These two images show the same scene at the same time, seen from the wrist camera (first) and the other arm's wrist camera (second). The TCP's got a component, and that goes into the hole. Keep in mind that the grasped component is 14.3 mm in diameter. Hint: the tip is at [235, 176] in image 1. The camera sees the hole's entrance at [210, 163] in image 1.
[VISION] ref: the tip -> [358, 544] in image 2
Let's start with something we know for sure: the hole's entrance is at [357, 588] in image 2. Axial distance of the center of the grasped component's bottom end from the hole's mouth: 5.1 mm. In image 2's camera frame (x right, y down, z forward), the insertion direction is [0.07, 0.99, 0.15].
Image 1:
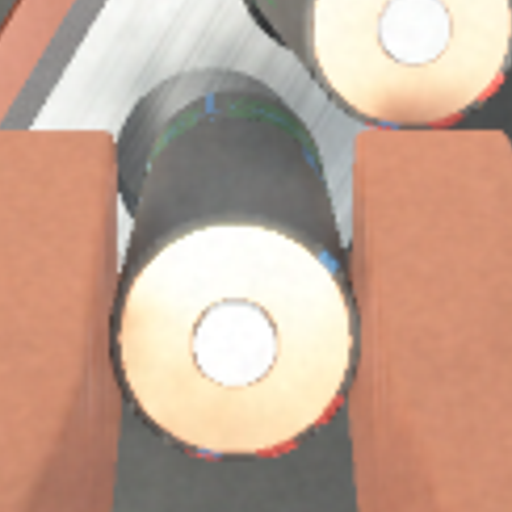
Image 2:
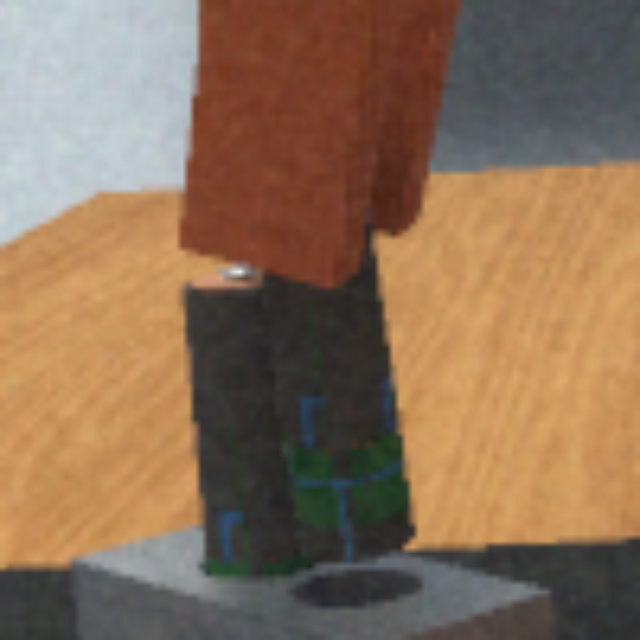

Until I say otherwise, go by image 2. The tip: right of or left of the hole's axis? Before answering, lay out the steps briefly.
Tip at [358, 544], hole at [357, 588]
Gap along the axis ≈ 5.1 mm
Pushed straight in, it lands at [361, 584]
Its miss has a component of 4.9 px right
Scale that way ≈ 8.1 px/mm
Offset = 4.9 / 8.1 = 0.6 mm
Answer: right
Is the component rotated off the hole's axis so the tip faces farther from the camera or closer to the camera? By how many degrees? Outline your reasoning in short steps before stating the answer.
If it were straight, the component would be seen about 75° from end-on
It's seen about 71° from end-on
Its rear end leans 75 - 71 = 4° closer to the camera, so its tip points farther from the camera
Answer: farther, 4 deg
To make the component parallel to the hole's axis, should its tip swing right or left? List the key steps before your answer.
Tip at [358, 544]
30 mm back along its center line: [324, 310]
If it were straight, that would be at [340, 305]
The difference has a component of 15.8 px left
At about 8.26 px/mm, that's 15.8 / 8.26 = 1.9 mm
Its rear end leans asin(1.9 / 30) = 4° that way, so its tip points right
Answer: left
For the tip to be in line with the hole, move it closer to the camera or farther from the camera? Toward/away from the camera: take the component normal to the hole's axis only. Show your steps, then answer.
Image 2: tip at [358, 544], hole at [357, 588]
Image 1: tip at [235, 176], hole at [210, 163]
Let g be the gap along the axis, d the offset away from image 2's camera, and s the offset to the right in image 2
s ≈ 0.6 mm
In image 2 it looks 5.3 mm out along the axis: 0.96 g + 0.28 d = 5.3
In image 1 it looks 1.5 mm across the axis (right is positive): 1.0 d = 1.5
Solving: g = 5.1 mm, d = 1.5 mm
Answer: closer
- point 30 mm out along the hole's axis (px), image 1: [244, 254]
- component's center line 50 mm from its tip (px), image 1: [235, 339]
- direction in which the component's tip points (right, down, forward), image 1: [0.00, -0.06, 1.00]
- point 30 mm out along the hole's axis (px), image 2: [338, 349]
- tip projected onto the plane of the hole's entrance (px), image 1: [229, 163]
